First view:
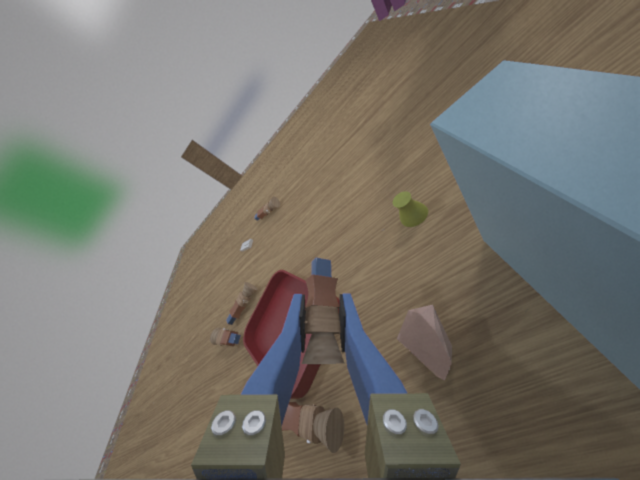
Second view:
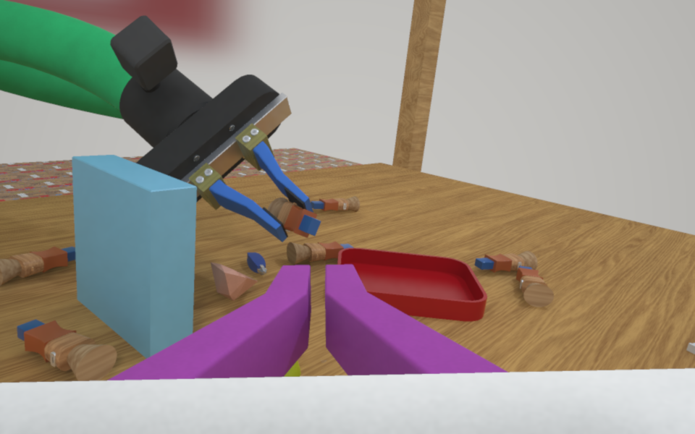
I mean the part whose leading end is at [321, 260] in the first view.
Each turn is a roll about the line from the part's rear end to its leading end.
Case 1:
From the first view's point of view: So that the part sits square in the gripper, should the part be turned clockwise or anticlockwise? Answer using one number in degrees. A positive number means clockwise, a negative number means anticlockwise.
-26

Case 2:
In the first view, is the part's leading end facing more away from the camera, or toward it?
Away
